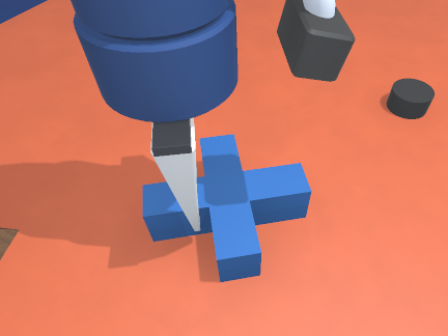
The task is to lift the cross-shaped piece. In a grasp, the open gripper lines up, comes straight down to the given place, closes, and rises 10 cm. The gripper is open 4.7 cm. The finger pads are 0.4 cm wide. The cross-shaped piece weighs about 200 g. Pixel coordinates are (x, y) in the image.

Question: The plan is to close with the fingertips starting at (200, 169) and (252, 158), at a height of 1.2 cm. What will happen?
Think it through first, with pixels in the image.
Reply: Way in: clear.
The fingers overlap it by 2.2 cm from their tips.
Width at the pads: 3.0 cm
Once gripped, the pads press on it about 10° from head-on.
Weight: about 200 g
Center of mass: (227, 201), 4.5 cm horizontally from the middle of where it's gripped
The pads can hold that.
Answer: It's held firmly, and lifts cleanly.
